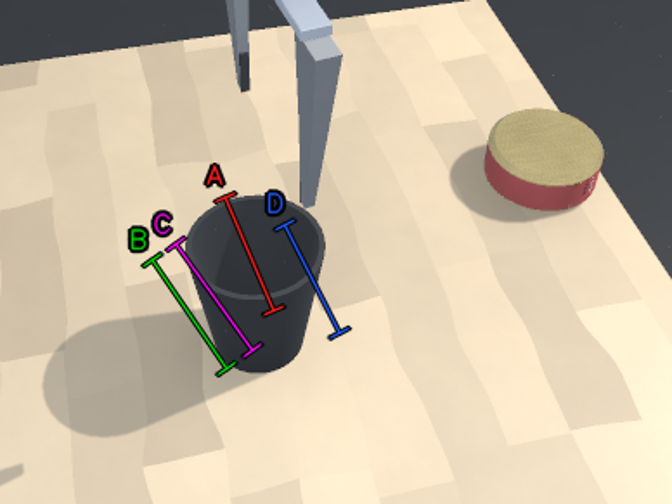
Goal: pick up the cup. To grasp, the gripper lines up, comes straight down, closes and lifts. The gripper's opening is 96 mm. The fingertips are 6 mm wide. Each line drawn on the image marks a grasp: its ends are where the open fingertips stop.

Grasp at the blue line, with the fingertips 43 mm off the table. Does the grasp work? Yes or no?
No
